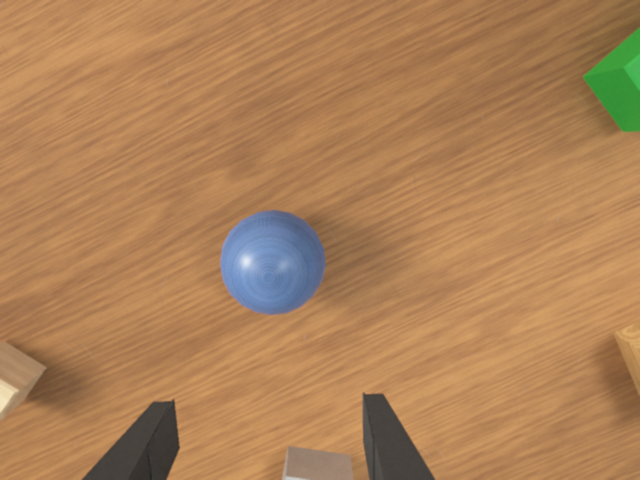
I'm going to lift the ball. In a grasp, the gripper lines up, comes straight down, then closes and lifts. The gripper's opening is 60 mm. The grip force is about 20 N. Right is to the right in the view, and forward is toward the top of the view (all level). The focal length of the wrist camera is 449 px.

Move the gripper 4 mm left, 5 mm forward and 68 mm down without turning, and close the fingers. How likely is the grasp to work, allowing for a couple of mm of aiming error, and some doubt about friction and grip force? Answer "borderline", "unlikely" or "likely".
unlikely

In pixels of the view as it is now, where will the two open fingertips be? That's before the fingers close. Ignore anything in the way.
[210, 324] and [338, 320]

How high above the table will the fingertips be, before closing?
59 mm
